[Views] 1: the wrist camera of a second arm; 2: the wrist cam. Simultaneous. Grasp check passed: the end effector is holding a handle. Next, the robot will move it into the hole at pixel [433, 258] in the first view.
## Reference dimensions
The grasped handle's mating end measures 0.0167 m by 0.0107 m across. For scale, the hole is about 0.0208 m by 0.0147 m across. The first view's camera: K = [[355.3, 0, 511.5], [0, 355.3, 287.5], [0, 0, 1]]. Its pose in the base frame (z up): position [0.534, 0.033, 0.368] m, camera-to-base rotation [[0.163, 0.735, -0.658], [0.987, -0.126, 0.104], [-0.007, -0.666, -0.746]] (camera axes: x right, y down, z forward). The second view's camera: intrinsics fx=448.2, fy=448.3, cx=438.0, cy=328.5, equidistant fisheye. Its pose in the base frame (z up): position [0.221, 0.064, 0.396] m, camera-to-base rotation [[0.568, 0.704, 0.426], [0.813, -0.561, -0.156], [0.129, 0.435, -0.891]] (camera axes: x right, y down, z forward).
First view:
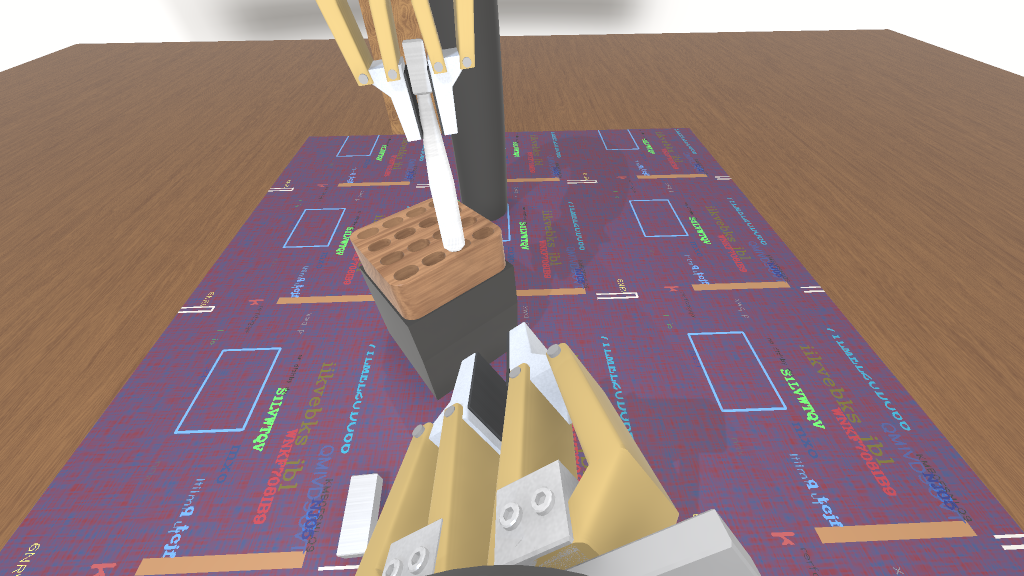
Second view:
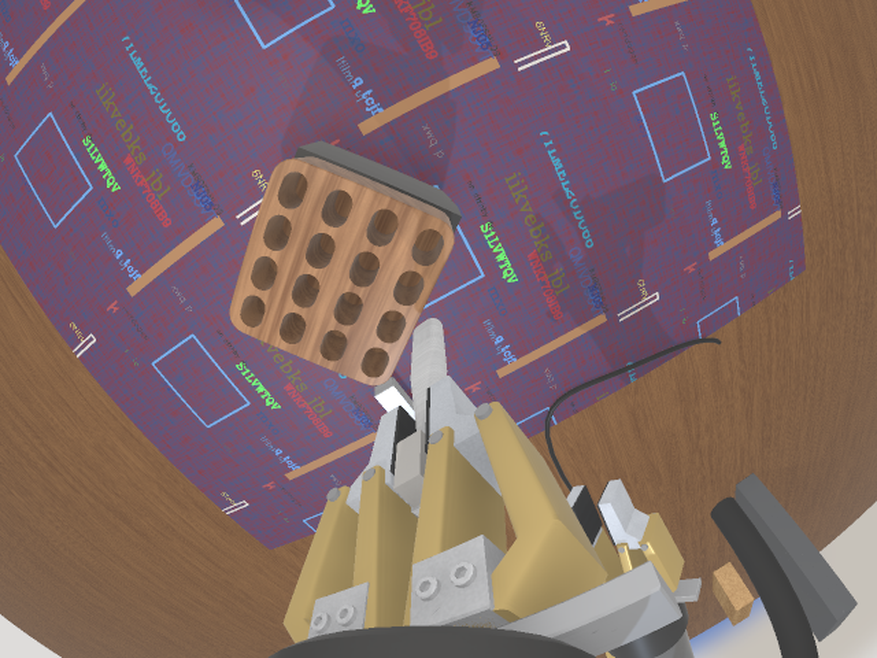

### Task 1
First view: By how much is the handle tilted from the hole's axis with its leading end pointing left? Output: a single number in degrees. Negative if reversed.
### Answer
2

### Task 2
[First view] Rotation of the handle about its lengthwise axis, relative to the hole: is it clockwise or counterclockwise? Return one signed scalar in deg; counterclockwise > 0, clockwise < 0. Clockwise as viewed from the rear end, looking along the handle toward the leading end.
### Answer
-29

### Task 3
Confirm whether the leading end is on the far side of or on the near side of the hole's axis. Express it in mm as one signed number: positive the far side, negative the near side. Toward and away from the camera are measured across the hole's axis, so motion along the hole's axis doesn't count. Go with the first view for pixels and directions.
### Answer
-11.2

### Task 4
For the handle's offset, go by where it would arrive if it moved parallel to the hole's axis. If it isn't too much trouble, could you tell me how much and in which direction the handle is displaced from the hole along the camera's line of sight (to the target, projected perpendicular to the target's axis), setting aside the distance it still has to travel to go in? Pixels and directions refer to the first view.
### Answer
11.2 mm toward the camera

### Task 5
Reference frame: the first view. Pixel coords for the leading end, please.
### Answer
(455, 249)

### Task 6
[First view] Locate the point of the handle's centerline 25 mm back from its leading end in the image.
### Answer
(449, 221)

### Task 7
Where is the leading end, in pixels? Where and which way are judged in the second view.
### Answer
(427, 328)

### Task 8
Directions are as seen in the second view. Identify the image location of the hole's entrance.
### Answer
(391, 327)

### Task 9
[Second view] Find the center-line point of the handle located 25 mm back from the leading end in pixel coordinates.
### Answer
(428, 346)

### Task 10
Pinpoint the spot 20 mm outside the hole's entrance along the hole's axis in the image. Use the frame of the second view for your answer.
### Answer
(387, 341)

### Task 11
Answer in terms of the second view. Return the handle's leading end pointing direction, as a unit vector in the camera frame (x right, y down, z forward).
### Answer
[-0.03, -0.37, 0.93]

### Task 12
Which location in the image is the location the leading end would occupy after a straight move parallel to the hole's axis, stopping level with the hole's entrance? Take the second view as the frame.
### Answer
(428, 319)

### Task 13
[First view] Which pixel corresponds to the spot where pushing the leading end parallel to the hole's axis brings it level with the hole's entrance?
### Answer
(458, 260)

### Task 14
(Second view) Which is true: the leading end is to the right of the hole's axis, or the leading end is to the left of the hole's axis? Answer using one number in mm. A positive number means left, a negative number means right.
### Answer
-20.3
